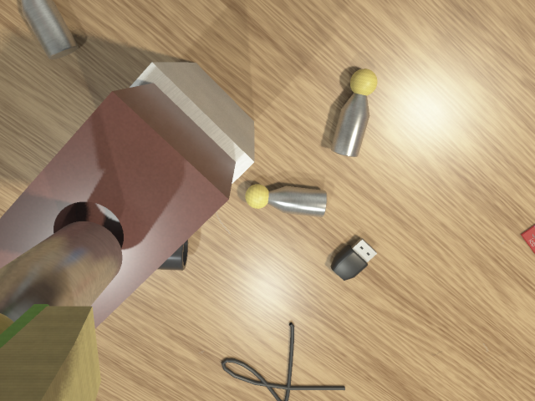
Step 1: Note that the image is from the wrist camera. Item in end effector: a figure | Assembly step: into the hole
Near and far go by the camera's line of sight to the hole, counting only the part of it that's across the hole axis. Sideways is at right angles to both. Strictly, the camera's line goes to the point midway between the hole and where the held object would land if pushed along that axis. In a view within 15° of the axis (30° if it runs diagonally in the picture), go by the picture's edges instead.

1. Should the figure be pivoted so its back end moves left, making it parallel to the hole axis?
no
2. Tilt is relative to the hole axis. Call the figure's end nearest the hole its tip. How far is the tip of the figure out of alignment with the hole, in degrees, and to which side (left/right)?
4 degrees, right
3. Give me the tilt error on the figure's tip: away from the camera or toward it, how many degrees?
Away from the camera, 2°
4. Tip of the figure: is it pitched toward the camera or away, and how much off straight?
Away, 2°
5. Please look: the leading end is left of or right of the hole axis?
right
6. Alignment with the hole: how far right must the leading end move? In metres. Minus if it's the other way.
-0.003
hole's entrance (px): (88, 234)
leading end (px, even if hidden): (88, 253)
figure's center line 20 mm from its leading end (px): (42, 294)
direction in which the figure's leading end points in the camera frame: [0.00, -0.25, 0.97]
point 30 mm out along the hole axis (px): (26, 298)
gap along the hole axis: 0.009 m
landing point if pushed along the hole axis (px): (101, 238)
